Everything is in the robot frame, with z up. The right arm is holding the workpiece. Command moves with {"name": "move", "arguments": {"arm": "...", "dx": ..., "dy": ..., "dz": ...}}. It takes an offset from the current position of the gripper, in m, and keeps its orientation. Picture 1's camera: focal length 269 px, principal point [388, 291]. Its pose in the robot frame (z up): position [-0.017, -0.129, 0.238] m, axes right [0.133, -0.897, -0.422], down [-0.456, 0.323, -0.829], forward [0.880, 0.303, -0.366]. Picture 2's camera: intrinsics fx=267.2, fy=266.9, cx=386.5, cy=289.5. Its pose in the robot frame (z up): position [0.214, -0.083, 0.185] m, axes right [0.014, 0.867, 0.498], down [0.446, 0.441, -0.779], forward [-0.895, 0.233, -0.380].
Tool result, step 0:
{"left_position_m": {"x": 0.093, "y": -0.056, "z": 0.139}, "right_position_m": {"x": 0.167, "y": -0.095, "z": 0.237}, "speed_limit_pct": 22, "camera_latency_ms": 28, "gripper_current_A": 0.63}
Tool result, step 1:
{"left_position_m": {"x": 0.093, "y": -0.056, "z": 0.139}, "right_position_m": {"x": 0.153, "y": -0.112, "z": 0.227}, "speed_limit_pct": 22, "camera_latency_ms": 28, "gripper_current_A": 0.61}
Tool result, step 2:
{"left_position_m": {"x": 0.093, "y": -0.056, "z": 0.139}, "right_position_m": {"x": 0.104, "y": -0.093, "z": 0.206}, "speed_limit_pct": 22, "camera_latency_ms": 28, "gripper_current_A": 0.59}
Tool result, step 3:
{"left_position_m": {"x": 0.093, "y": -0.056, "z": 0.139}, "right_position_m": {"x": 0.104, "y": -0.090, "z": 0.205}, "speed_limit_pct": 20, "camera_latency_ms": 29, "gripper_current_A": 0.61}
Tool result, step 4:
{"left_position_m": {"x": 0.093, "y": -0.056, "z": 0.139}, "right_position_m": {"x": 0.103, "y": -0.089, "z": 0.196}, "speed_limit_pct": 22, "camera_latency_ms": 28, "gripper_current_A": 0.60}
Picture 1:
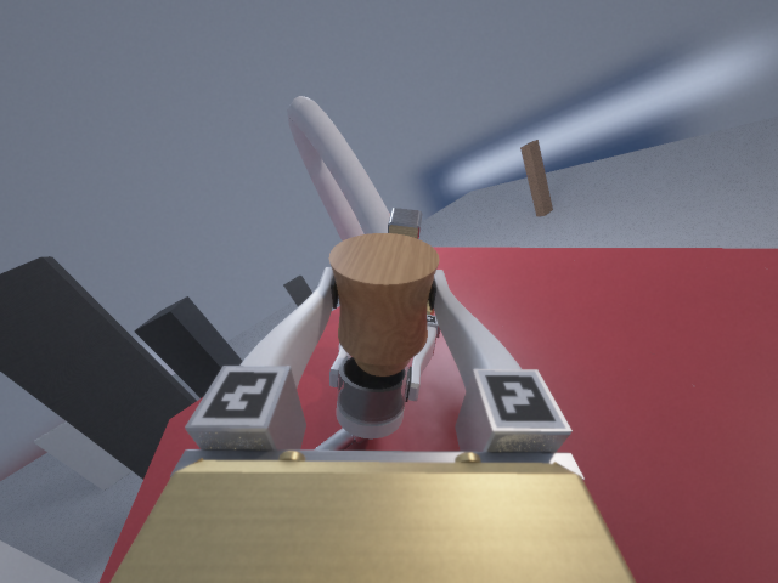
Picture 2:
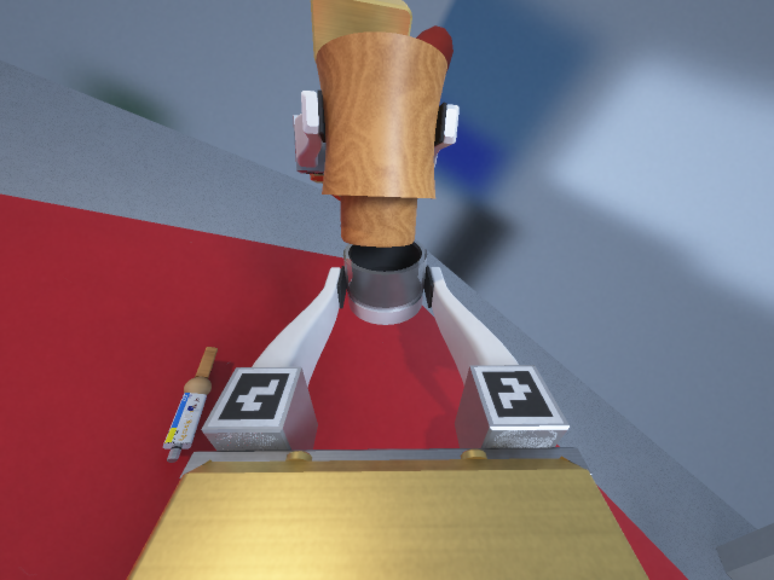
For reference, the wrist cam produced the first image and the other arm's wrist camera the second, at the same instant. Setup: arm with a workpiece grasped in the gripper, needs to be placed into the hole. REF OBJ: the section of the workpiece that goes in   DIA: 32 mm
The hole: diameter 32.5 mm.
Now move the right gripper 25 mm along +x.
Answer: {"name": "move", "arguments": {"arm": "right", "dx": 0.025, "dy": 0.000, "dz": 0.000}}
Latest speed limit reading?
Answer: 22%
